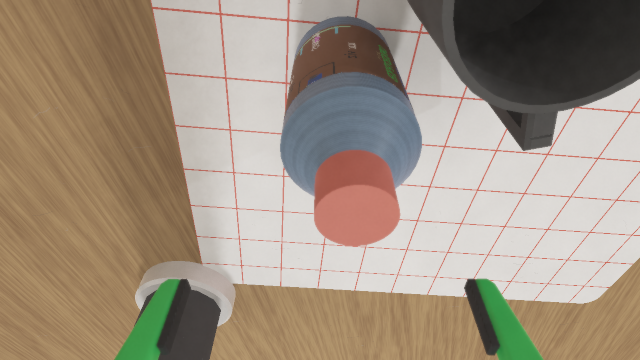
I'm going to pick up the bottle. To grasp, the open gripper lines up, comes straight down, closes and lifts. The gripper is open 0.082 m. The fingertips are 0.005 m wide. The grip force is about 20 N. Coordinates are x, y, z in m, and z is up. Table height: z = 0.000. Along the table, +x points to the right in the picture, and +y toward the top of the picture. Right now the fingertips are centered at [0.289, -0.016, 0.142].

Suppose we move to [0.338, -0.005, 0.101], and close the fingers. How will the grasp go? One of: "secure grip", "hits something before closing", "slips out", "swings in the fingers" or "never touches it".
hits something before closing

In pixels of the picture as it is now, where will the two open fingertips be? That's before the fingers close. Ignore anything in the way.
[349, 168] and [575, 167]

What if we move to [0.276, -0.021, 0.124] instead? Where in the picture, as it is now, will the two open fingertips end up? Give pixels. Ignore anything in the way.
[172, 246] and [408, 245]

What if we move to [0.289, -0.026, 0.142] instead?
[196, 299] and [457, 299]

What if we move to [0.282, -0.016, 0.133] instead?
[176, 258] and [434, 257]

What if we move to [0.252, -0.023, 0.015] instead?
[192, 103] and [333, 101]
